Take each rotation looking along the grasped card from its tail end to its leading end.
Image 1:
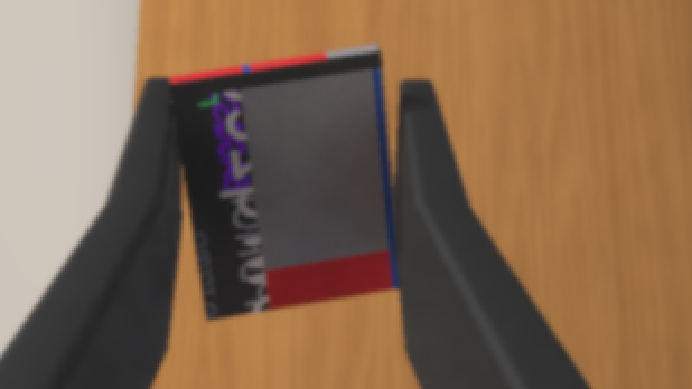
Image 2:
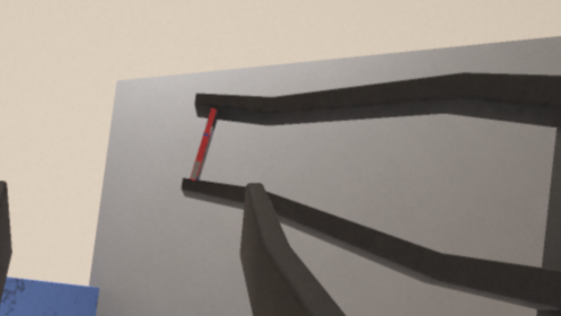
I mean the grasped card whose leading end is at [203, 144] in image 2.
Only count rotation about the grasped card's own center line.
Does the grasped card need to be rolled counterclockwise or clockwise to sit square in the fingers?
clockwise

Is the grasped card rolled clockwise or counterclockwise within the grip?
counterclockwise
